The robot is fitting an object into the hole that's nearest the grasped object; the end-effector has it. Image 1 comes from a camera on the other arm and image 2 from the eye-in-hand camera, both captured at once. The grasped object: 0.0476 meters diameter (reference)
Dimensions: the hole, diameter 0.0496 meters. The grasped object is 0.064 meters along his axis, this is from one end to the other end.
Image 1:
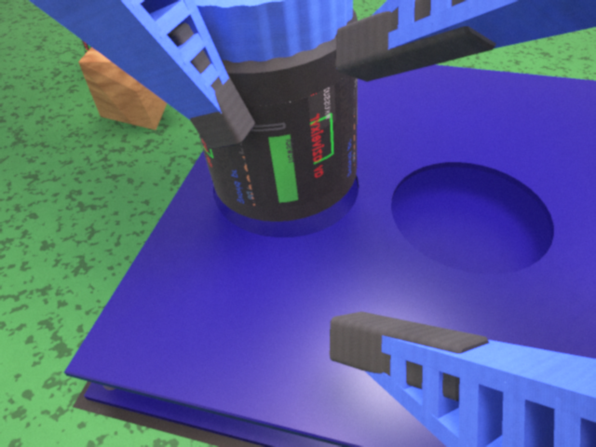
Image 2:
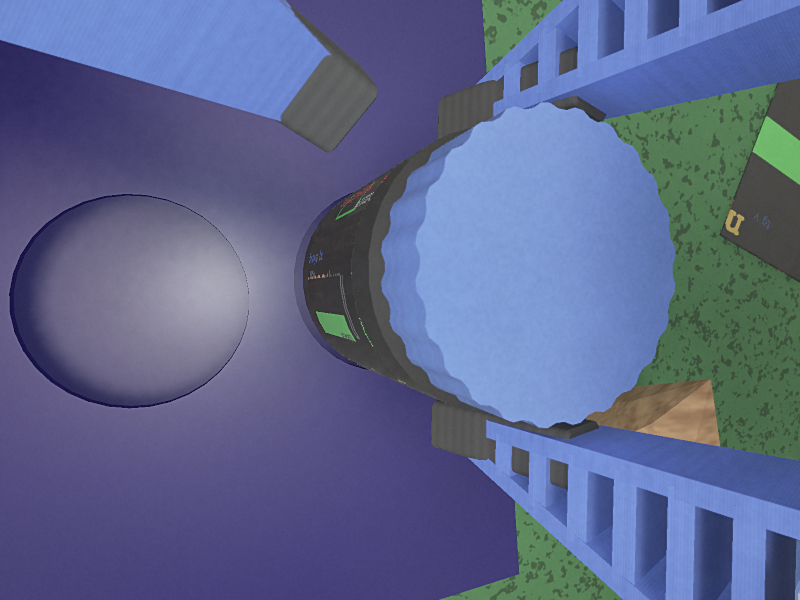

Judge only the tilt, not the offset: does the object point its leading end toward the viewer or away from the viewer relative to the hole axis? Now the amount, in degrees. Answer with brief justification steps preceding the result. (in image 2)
If it were straight, the object would be seen about 18° from end-on
It's seen about 22° from end-on
Its tail end leans 22 - 18 = 4° away from the viewer, so its leading end points toward the viewer
Answer: Toward, 4 deg

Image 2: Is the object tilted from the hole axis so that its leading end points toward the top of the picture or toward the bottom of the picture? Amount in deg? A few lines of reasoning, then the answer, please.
Leading end at (391, 279)
50 mm back along its center line: (502, 270)
If it were straight, that would be at (485, 279)
The difference has a component of 8.5 px toward the top of the picture
At about 6.02 px/mm, that's 8.5 / 6.02 = 1.4 mm
Its tail end leans asin(1.4 / 50) = 2° that way, so its leading end points toward the bottom of the picture
Answer: Down, 2 deg
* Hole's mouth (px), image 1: (286, 183)
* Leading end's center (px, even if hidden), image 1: (285, 173)
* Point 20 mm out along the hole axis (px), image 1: (283, 135)
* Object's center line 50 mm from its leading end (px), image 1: (264, 26)
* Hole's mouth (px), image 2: (386, 279)
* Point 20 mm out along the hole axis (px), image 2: (412, 279)
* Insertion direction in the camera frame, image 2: [-0.32, -0.04, 0.95]
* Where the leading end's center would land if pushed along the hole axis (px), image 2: (386, 279)
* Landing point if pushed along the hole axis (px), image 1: (285, 183)
